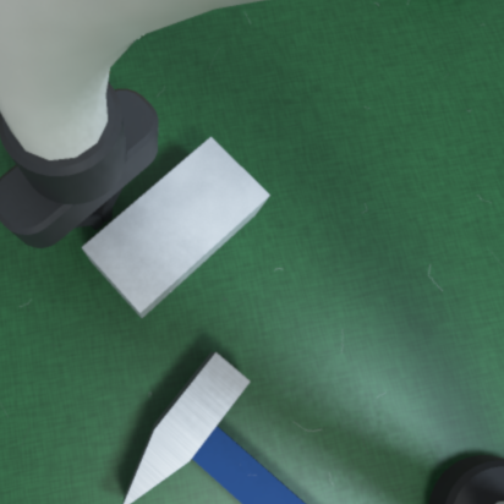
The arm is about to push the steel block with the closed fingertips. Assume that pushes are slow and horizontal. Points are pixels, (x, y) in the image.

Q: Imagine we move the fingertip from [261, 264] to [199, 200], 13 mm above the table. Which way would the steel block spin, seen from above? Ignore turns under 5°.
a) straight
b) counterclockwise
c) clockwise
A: b
